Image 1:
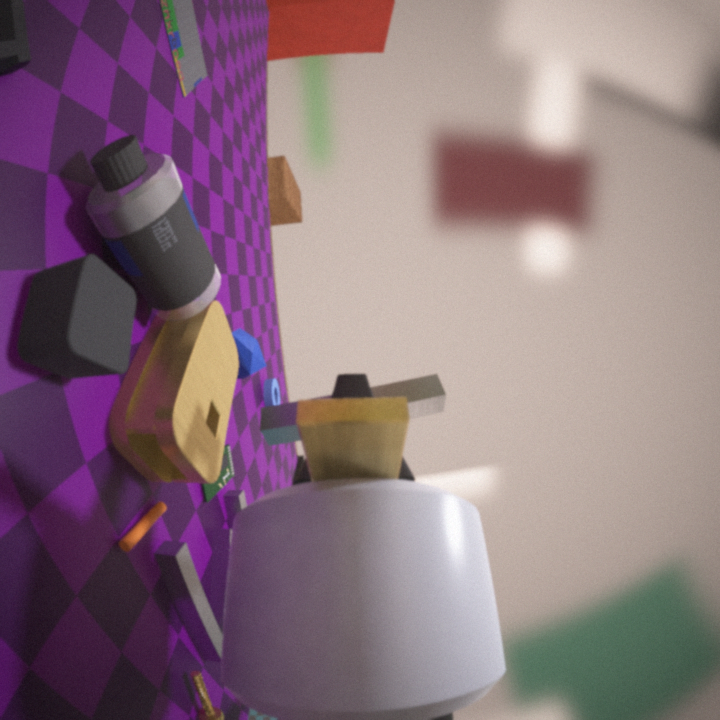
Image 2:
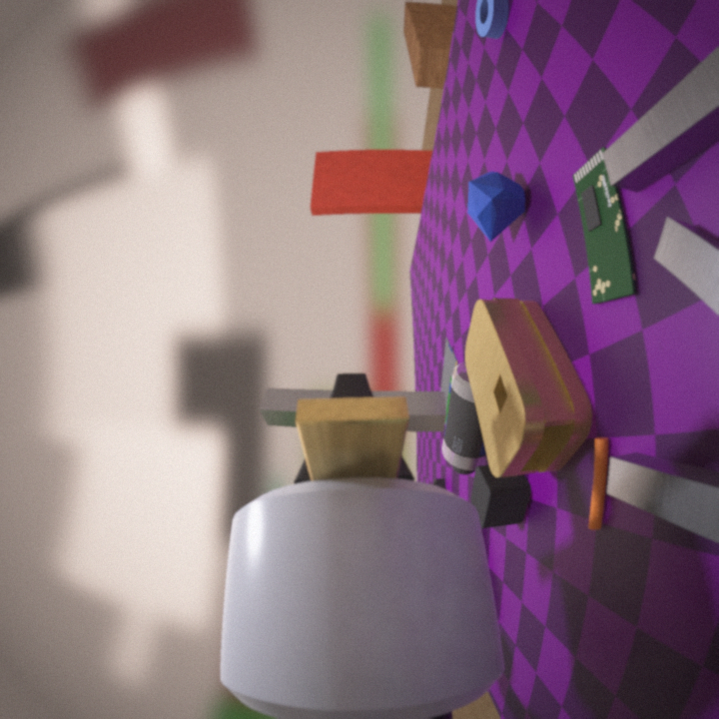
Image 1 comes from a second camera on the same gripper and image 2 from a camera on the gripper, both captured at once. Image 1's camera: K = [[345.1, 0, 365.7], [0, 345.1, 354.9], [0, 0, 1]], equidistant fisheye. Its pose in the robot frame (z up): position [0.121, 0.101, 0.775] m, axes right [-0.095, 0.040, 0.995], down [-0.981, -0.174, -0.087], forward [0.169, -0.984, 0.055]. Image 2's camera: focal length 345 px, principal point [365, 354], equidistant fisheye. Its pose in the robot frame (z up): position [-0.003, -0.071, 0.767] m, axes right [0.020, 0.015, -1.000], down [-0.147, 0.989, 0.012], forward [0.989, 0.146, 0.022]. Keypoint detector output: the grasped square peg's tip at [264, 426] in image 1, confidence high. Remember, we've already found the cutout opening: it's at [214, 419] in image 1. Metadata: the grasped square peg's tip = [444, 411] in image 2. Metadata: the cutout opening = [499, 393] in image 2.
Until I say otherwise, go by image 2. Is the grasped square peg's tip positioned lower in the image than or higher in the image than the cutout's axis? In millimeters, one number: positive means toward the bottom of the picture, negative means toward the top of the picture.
6

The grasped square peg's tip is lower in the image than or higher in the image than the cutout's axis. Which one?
Lower

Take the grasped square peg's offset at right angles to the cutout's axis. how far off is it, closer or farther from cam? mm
closer, 3 mm

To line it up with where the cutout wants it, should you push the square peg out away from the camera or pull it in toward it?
Push out

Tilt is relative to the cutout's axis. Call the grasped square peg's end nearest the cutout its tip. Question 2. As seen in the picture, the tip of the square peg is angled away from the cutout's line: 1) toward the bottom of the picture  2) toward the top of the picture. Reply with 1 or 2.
1

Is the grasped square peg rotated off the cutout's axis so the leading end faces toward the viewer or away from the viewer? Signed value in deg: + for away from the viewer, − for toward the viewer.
-6

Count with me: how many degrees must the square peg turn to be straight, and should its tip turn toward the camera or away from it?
6 degrees, away from the camera.

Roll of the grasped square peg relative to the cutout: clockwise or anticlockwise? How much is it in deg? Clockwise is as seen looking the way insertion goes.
0°
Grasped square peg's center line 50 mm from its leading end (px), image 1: [391, 403]
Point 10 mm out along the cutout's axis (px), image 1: [236, 418]
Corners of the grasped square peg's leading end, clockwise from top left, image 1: [260, 407], [268, 423], [269, 446], [260, 430]
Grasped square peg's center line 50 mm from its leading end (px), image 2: [314, 409]
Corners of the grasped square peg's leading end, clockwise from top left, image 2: [444, 391], [446, 415], [443, 431], [442, 408]
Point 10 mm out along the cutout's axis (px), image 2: [475, 394]
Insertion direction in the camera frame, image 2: [1.00, -0.01, -0.02]
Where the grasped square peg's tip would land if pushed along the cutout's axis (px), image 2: [501, 409]
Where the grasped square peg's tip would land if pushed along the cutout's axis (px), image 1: [210, 429]
